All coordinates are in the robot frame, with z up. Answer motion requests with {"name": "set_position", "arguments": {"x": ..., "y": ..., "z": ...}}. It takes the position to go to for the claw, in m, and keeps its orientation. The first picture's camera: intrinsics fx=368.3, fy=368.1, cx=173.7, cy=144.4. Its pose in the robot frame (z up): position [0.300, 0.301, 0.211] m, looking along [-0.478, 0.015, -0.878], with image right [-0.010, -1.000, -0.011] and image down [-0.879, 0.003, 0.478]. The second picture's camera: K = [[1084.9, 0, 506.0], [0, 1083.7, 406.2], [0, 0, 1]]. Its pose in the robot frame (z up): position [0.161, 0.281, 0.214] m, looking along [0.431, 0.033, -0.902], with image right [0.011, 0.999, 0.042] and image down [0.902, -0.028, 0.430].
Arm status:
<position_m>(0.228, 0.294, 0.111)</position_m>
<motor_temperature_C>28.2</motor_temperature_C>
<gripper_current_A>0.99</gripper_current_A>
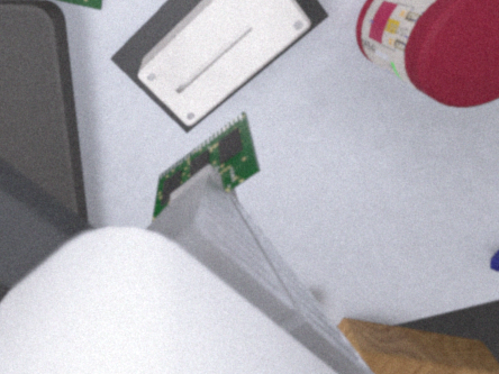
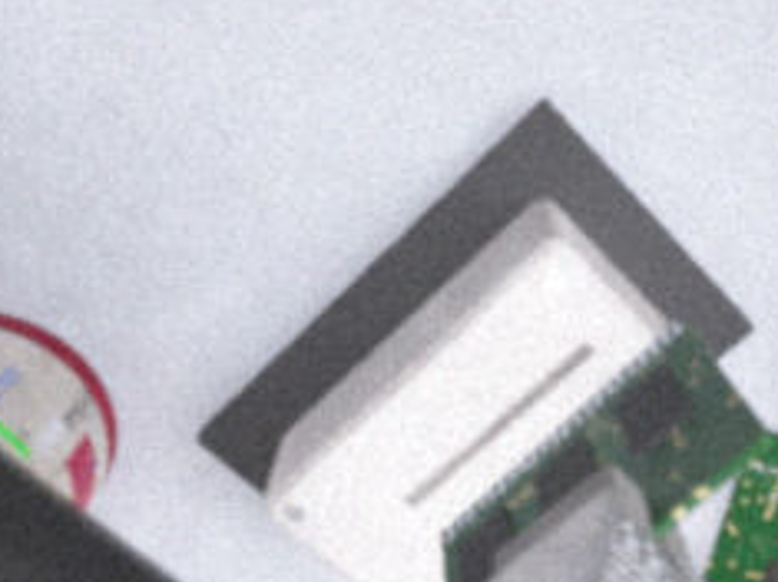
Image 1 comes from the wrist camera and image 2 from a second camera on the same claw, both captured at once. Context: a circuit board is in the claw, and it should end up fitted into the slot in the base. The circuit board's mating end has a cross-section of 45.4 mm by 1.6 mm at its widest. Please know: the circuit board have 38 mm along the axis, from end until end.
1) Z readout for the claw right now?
0.111
